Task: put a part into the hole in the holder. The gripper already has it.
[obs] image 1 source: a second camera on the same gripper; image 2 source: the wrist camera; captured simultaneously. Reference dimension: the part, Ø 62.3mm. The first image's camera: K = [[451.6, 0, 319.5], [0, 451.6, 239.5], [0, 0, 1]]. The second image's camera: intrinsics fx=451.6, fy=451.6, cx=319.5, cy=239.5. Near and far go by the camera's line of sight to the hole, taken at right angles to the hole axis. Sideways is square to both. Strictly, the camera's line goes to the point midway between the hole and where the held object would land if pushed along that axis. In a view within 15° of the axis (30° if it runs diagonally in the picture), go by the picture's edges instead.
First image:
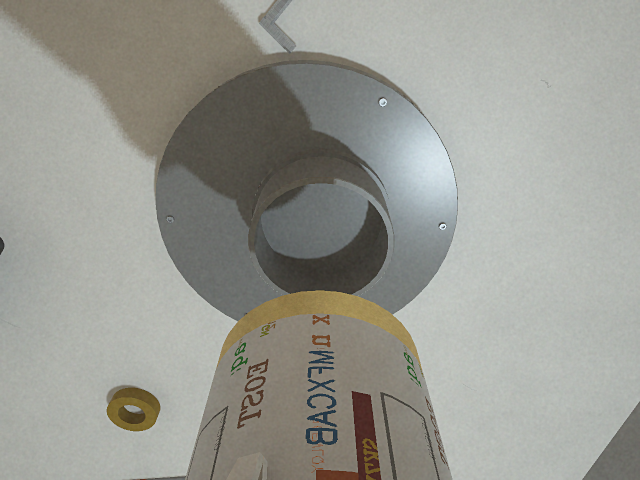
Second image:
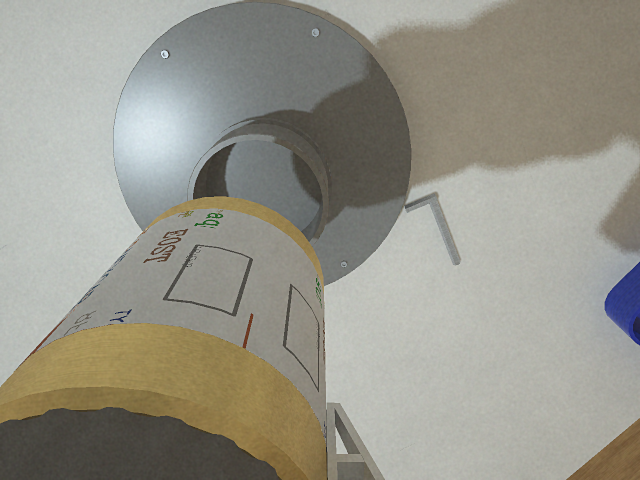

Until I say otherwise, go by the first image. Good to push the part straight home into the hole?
Yes. It's lined up and straight, so guide it straight in.
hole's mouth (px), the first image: (321, 246)
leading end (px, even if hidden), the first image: (319, 368)
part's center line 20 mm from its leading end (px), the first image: (318, 420)
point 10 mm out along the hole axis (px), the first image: (321, 256)
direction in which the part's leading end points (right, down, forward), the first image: [0.00, -0.47, 0.88]
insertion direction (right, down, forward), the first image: [0.01, -0.48, 0.88]
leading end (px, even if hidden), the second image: (228, 285)
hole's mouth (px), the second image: (258, 205)
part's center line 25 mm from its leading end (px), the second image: (212, 330)
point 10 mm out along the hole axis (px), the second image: (255, 212)
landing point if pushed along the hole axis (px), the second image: (259, 205)
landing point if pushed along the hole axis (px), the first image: (320, 245)

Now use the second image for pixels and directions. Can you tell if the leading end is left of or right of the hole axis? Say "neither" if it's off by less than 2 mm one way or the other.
neither
